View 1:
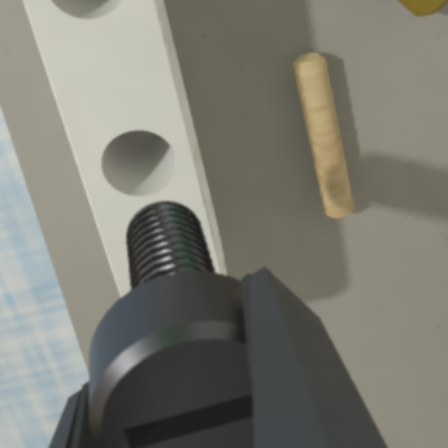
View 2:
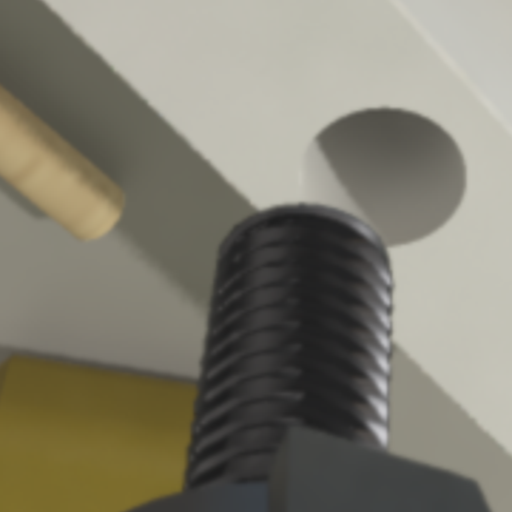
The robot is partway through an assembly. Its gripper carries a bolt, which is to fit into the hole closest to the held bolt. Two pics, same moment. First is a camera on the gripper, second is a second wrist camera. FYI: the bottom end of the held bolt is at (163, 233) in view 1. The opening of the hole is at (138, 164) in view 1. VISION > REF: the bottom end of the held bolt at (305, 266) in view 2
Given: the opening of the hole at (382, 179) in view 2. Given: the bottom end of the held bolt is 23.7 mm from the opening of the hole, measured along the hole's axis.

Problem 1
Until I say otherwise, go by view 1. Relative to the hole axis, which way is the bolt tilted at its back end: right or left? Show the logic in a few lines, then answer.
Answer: Tip at (163, 233)
50 mm back along its center line: (189, 363)
If it were straight, that would be at (170, 376)
The difference has a component of 18.6 px right
At about 5.23 px/mm, that's 18.6 / 5.23 = 3.6 mm
Its back end leans asin(3.6 / 50) = 4° that way, so its tip points left
Answer: right

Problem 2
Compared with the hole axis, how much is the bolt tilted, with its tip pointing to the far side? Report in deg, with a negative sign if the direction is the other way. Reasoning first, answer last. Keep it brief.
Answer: Tip at (163, 233)
50 mm back along its center line: (189, 363)
If it were straight, that would be at (170, 376)
The difference has a component of 12.1 px to the near side
At about 3.96 px/mm, that's 12.1 / 3.96 = 3.1 mm
Its back end leans asin(3.1 / 50) = 4° that way, so its tip points to the far side
Answer: 4

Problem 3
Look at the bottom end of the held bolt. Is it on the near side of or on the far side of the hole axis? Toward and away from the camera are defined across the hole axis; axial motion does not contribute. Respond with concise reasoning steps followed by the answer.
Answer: View 1: tip at (163, 233), hole at (138, 164)
View 2: tip at (305, 266), hole at (382, 179)
Let g be the gap along the axis, d the offset away from view 1's camera, and s the offset to the right in view 1
s ≈ 6.2 mm
In view 1 it looks 17.6 mm out along the axis: 0.47 g + 0.88 d - 0.03 s = 17.6
In view 2 it looks 9.4 mm out along the axis: 0.55 g - 0.76 d + 0.35 s = 9.4
Solving: g = 23.6 mm, d = 7.6 mm
Answer: far side
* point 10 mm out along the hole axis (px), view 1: (138, 181)
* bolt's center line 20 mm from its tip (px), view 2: (293, 398)
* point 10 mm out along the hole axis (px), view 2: (384, 225)
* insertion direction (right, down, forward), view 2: [0.03, -0.55, 0.83]
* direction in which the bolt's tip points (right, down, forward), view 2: [0.07, -0.62, 0.78]
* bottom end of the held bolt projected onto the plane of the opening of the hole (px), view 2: (310, 151)
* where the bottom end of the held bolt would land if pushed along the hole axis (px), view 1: (161, 187)

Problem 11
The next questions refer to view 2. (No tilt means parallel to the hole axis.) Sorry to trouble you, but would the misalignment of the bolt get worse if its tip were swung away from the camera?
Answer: No

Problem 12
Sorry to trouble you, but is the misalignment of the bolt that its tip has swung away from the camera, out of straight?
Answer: No

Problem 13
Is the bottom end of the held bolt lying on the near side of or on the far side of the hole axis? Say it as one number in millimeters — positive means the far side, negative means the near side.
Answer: -4.0

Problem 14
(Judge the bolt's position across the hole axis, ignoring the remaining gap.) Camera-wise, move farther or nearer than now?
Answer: Farther
